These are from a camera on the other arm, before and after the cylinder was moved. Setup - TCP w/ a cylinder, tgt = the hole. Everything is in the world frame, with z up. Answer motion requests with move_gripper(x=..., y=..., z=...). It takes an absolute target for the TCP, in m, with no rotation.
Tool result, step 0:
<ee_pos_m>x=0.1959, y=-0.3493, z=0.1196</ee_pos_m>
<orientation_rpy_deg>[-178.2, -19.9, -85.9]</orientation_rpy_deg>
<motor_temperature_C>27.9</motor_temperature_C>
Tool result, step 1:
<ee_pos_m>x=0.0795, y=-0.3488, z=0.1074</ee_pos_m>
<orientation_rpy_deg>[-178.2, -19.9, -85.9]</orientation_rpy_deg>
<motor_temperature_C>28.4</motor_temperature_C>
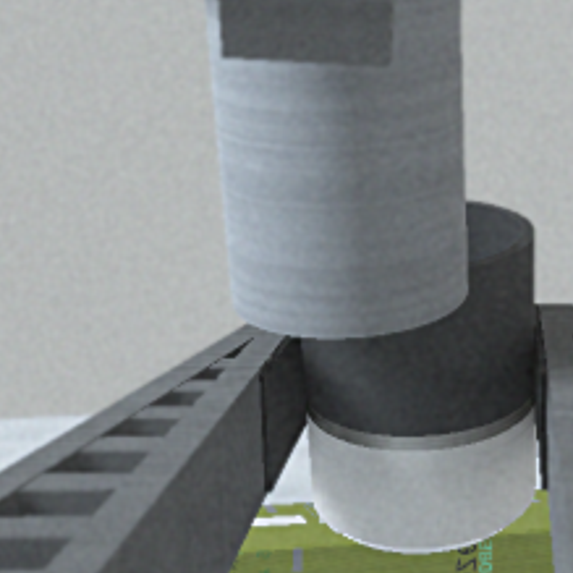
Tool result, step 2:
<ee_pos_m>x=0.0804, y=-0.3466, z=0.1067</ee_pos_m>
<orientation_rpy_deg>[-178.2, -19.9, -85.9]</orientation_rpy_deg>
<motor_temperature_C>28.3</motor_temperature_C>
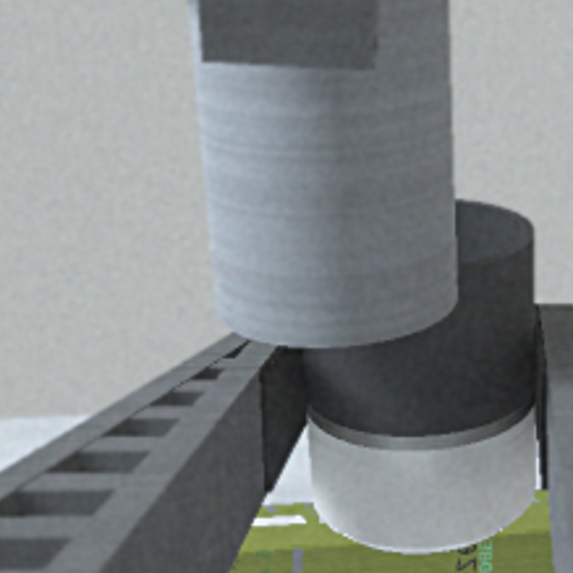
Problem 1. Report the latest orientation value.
[-178.2, -19.9, -85.9]
